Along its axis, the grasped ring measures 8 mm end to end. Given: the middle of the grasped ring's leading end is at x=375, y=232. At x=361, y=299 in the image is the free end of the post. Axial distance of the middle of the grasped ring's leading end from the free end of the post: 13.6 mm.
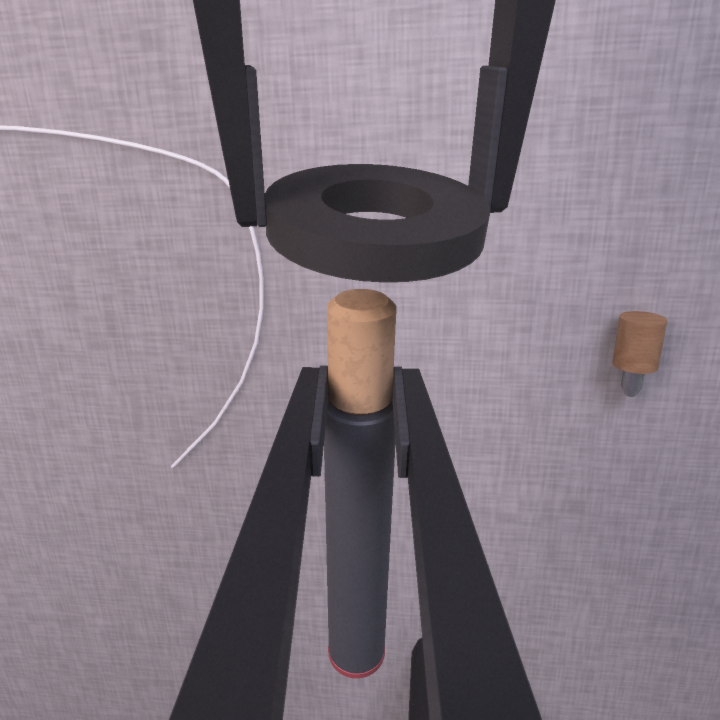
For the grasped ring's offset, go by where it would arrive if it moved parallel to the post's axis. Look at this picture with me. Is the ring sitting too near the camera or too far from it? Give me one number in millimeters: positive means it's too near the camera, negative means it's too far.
-6 mm
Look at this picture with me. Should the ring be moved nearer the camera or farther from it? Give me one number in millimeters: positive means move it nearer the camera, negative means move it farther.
+6 mm
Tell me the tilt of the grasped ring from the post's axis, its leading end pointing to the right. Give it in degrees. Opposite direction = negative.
-2
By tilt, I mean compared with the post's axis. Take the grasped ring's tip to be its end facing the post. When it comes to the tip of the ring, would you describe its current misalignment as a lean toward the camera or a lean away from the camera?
Away
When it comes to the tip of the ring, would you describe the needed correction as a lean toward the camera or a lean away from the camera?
Toward
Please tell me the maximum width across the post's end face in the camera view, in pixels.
54 px
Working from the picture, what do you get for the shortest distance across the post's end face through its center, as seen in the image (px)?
22 px
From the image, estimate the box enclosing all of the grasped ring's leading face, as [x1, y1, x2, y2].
[266, 194, 483, 282]
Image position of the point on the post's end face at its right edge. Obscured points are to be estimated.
x=388, y=299
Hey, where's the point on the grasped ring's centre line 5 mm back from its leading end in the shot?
x=376, y=210
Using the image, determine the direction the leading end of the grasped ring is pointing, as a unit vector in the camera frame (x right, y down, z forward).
[-0.05, 0.82, 0.57]
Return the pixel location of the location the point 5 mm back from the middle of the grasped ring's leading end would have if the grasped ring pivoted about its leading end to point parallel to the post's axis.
x=375, y=209
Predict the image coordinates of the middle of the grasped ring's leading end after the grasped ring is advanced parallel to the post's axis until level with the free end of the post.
x=373, y=289
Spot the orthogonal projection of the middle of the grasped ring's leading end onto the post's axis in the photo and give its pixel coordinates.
x=362, y=240
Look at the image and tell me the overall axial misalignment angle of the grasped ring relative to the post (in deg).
6°
